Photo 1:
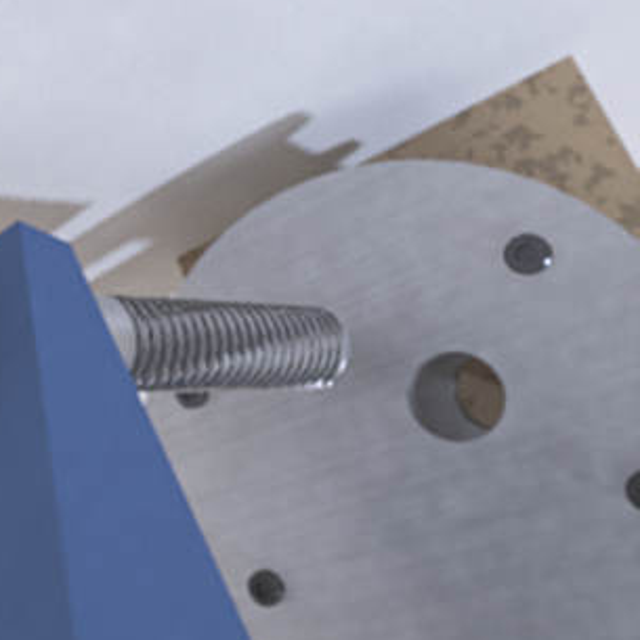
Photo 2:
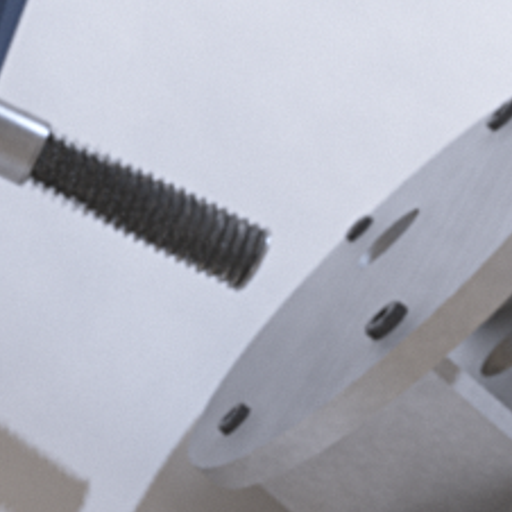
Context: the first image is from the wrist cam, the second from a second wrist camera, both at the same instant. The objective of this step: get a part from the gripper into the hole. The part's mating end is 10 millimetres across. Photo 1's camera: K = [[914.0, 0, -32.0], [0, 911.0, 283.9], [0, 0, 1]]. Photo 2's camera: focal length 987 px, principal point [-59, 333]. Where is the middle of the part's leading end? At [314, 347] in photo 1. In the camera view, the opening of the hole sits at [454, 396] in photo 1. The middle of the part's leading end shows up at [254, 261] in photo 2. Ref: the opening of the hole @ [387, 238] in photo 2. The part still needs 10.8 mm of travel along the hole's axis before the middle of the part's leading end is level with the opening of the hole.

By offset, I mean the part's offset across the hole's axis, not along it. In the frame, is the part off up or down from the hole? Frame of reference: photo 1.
up

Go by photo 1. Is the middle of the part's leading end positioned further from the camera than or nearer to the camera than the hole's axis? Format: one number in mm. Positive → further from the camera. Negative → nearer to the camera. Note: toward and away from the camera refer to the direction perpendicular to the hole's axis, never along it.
12.0

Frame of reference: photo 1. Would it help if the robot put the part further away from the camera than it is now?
No

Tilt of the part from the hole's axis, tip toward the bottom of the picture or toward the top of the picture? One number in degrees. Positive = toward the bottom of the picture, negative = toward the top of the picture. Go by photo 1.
1

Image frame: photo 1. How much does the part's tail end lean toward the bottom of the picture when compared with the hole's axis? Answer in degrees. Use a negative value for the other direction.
-1

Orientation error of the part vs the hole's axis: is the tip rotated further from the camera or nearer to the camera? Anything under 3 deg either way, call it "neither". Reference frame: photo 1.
nearer

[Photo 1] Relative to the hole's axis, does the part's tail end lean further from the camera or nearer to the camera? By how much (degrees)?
further, 16 deg
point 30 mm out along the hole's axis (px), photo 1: [374, 407]
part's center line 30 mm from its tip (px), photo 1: [125, 344]
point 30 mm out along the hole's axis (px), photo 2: [217, 92]
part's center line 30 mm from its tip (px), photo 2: [58, 166]
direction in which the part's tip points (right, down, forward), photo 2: [0.90, 0.44, -0.01]
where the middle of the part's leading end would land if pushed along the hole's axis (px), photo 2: [313, 313]
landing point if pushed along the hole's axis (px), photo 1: [345, 348]
